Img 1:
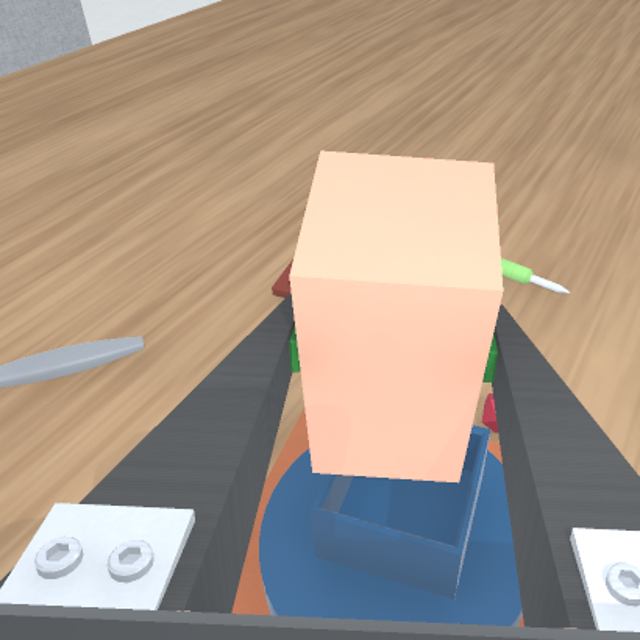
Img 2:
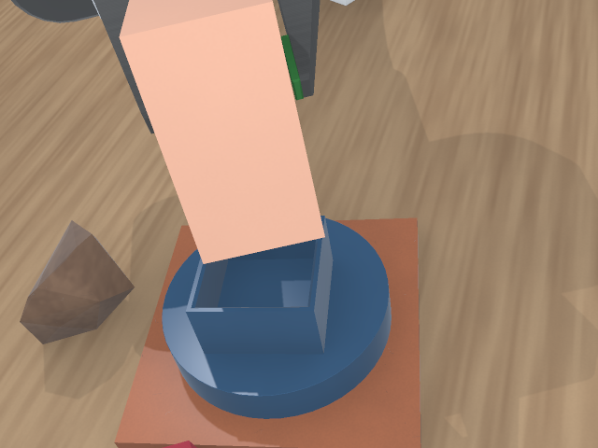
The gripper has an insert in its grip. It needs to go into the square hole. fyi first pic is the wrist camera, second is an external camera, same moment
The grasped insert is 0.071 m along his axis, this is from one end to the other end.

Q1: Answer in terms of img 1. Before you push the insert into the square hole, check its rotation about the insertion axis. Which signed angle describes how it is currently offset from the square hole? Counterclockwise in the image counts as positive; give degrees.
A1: +14°
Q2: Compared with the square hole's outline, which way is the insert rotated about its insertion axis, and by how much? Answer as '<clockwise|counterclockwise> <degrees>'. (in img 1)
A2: counterclockwise 14
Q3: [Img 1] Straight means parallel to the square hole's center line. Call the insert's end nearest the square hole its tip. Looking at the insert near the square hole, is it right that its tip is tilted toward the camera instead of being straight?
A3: No
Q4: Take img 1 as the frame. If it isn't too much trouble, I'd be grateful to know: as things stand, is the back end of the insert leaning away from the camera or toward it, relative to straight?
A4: Toward
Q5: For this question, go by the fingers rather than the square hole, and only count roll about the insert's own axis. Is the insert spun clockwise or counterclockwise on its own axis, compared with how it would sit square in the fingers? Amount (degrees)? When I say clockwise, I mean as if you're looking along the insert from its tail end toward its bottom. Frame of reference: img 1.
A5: Clockwise, 1°
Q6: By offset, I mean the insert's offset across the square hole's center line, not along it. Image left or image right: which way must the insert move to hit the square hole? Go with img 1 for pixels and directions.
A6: Image right
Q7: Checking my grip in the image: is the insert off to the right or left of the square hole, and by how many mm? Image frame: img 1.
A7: Left, 4.9 mm
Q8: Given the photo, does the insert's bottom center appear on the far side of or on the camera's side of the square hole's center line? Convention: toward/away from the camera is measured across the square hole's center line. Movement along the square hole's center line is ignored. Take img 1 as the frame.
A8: Far side
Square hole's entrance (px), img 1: [406, 467]
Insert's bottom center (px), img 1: [390, 413]
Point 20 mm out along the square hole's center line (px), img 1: [408, 423]
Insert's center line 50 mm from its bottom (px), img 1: [398, 289]
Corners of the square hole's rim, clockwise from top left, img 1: [366, 404], [481, 433], [454, 544], [321, 506]
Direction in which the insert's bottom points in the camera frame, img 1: [-0.05, 0.70, 0.71]
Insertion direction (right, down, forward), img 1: [-0.04, 0.79, 0.61]
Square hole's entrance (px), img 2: [258, 261]
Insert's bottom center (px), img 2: [260, 214]
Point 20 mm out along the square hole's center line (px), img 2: [246, 220]
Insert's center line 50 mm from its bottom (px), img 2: [218, 70]
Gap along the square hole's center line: 22.3 mm
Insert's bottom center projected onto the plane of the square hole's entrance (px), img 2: [273, 261]
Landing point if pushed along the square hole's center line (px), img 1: [389, 463]
